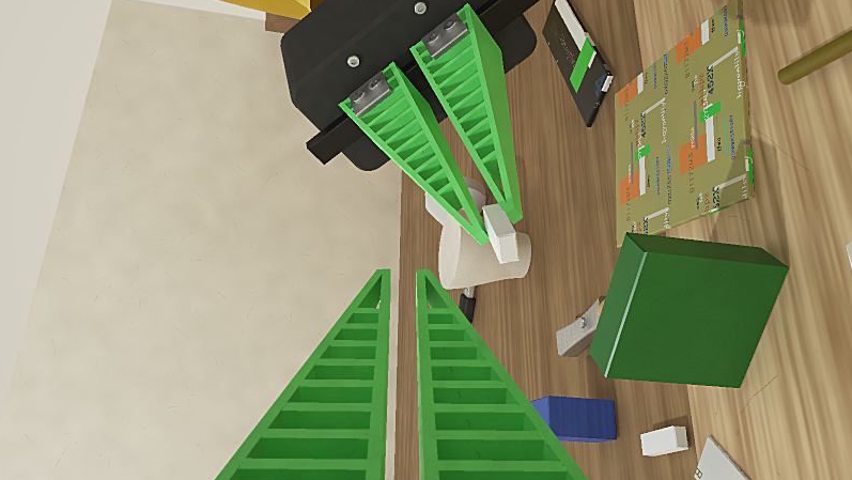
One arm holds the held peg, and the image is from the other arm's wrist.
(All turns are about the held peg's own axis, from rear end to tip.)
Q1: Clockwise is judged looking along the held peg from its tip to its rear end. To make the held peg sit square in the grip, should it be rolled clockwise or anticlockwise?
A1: Anticlockwise
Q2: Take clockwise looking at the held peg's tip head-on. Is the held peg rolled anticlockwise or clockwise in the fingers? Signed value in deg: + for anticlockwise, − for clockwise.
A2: -27.7
